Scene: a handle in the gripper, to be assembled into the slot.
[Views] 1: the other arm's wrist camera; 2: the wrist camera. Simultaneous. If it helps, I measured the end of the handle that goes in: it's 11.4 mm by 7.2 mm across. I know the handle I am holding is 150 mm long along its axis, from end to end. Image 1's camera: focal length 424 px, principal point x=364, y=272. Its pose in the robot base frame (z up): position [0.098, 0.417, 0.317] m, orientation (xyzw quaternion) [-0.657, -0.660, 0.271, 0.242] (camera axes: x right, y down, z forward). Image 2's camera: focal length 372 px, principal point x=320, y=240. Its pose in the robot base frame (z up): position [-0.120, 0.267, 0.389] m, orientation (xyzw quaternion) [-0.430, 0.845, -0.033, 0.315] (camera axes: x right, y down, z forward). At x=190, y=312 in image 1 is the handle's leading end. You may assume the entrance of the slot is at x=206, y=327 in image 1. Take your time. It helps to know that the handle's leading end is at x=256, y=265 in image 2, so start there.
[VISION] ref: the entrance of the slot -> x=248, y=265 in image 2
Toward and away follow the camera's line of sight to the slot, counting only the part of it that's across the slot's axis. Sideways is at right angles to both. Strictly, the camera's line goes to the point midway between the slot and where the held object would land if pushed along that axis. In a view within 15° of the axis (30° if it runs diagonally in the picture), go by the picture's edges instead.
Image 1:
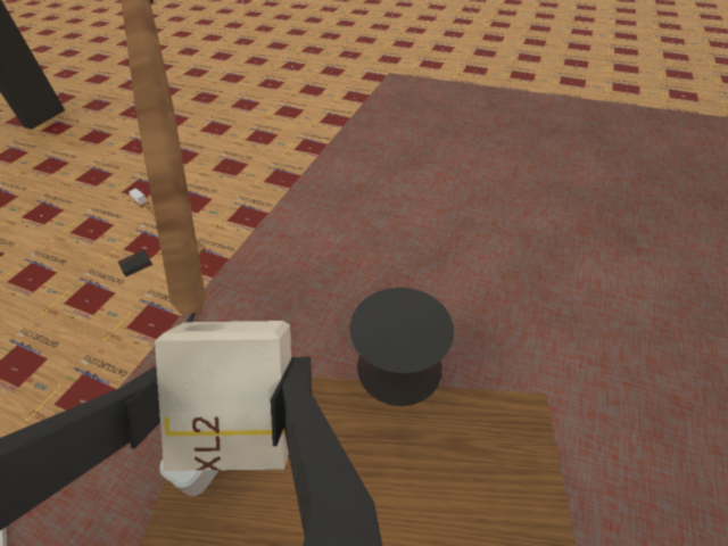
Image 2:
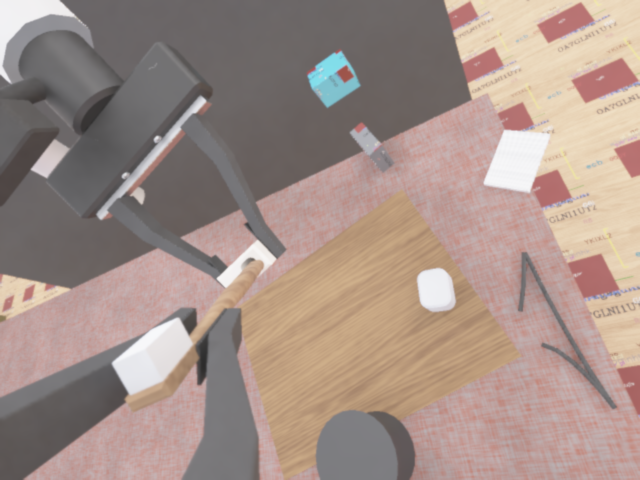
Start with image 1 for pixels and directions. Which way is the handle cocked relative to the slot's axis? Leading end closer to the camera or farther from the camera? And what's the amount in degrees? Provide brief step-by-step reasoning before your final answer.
If it were straight, the handle would be seen about 80° from end-on
It's seen about 83° from end-on
Its rear end leans 83 - 80 = 3° farther from the camera, so its leading end points closer to the camera
=> 3 deg closer
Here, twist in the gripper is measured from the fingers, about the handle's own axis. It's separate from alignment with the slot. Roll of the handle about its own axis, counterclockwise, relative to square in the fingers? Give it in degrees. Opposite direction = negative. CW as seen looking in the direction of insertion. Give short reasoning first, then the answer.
Across its leading end, its midline runs from x=181, y=312 to x=199, y=311
Square in the fingers, that would run from x=185, y=311 to x=195, y=312
So it's rolled about 25° counterclockwise
=> 25
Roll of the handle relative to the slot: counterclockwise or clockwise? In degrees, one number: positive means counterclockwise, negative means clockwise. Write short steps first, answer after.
Across its leading end, its midline runs from x=181, y=312 to x=199, y=311
Matched to the slot, that would run from x=179, y=313 to x=201, y=310
So it's rolled about 19° clockwise
=> -19
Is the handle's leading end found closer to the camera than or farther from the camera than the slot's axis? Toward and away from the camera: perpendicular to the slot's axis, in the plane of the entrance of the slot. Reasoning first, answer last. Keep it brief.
Image 1: leading end at x=190, y=312, slot at x=206, y=327
Image 2: leading end at x=256, y=265, slot at x=248, y=265
Let g be the gap along the axis, d the offset away from image 1's camera, and s the offset to the right in image 1
s ≈ -4.3 mm
In image 1 it looks 5.2 mm out along the axis: 0.98 g + 0.22 d = 5.2
In image 2 it looks 3.4 mm across the axis (right is positive): 0.94 d + 0.34 s = 3.4
Solving: g = 4.1 mm, d = 5.2 mm
=> Farther
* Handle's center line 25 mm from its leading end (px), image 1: x=176, y=231
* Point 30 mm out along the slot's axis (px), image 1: x=200, y=228
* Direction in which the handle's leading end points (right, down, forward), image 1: [0.13, 0.99, 0.10]
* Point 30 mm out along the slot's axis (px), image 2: x=234, y=280
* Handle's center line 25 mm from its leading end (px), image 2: x=249, y=274
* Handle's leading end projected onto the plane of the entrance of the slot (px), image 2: x=258, y=263
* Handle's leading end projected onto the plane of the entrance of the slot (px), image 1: x=191, y=325
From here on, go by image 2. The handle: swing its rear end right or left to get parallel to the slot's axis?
Left
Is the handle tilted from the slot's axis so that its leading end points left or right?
Left
